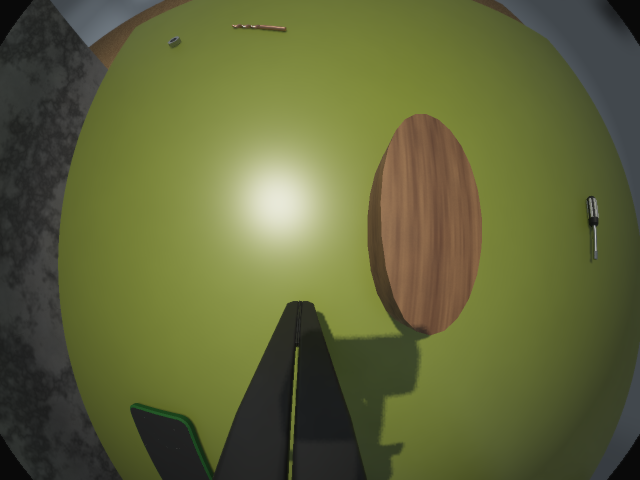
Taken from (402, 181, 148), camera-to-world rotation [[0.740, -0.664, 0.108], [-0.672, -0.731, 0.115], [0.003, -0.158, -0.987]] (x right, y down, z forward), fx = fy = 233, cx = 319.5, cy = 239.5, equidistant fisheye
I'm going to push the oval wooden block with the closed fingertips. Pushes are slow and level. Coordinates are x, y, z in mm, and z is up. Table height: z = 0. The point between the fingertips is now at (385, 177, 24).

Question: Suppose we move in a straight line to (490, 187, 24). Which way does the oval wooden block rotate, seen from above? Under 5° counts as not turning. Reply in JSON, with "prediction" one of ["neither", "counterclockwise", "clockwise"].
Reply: {"prediction": "clockwise"}

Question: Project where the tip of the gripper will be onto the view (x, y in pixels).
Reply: (416, 170)

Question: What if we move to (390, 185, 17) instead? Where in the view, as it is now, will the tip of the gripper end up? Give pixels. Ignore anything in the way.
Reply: (298, 285)

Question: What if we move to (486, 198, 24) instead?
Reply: (400, 160)

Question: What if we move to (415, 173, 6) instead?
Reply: (343, 272)
